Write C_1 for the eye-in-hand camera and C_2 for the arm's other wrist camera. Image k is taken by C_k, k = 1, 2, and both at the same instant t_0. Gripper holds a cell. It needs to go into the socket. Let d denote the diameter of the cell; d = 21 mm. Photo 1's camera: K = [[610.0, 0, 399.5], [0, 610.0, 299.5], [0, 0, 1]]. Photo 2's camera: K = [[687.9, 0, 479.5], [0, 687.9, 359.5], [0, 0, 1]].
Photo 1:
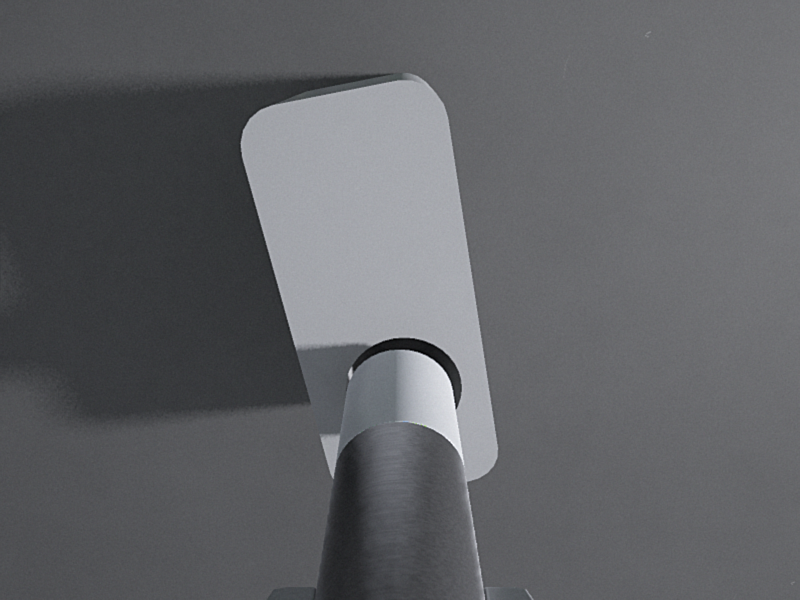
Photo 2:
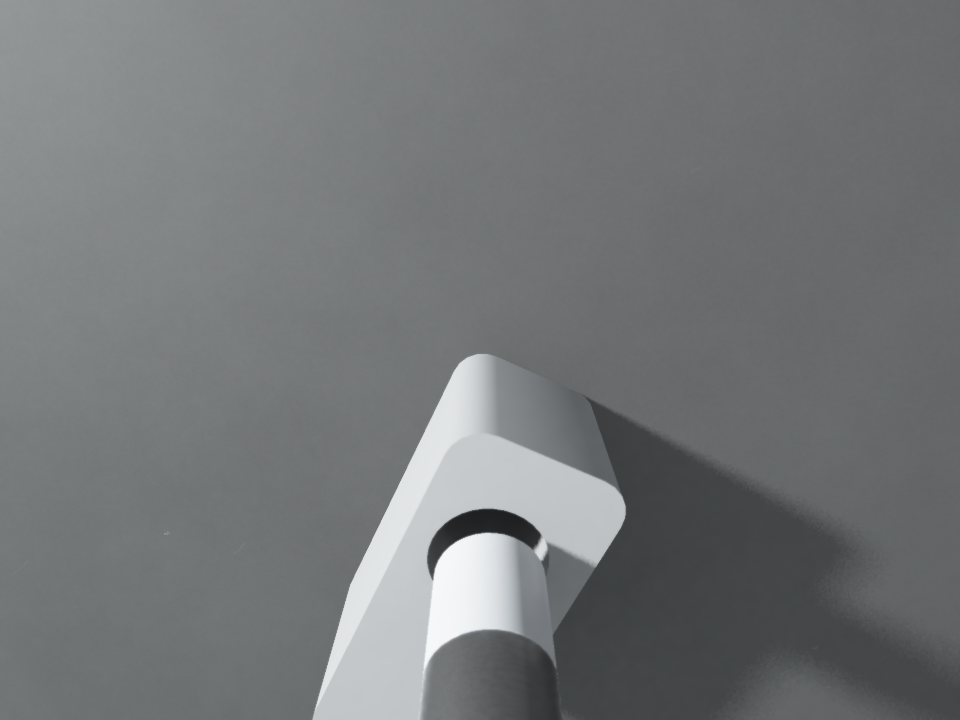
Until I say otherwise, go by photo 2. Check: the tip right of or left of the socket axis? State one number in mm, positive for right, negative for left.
+0.3
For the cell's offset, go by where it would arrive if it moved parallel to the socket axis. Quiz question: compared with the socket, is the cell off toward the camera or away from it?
Away from it
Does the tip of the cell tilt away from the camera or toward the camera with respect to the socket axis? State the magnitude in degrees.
0°
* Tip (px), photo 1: (399, 396)
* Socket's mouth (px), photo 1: (404, 389)
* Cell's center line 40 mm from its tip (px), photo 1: (399, 547)
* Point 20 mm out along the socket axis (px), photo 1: (404, 448)
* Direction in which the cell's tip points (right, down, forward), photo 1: [0.00, -0.38, 0.93]
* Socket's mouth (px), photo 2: (488, 561)
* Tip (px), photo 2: (489, 578)
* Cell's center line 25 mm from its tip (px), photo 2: (490, 683)
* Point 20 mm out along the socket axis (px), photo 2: (488, 636)
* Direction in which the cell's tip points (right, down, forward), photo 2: [0.01, -0.35, 0.94]
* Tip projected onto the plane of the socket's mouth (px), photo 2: (489, 566)
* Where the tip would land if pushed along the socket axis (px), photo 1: (399, 386)
